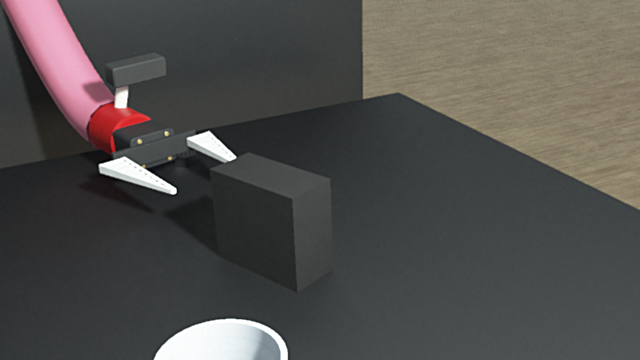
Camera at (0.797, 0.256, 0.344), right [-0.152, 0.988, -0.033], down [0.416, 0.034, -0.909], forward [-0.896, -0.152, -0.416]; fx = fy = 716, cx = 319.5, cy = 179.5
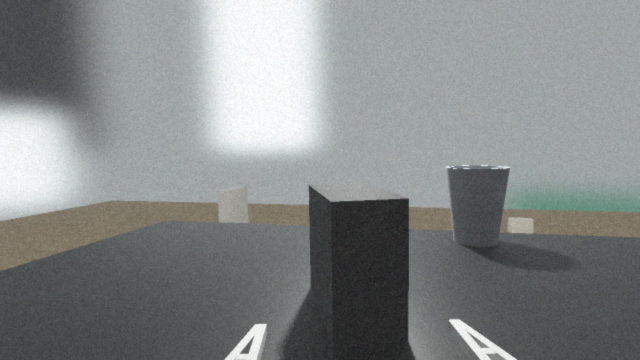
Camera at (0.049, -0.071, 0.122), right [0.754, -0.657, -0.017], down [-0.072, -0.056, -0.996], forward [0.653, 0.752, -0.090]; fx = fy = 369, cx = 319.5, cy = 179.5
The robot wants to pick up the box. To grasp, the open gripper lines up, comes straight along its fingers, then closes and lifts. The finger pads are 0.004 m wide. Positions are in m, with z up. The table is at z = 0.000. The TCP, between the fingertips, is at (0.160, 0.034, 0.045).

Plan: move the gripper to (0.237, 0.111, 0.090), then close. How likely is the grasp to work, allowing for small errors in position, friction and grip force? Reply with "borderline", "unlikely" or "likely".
borderline

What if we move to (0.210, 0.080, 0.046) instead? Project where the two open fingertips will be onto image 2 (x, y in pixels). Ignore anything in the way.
(294, 273) and (422, 270)
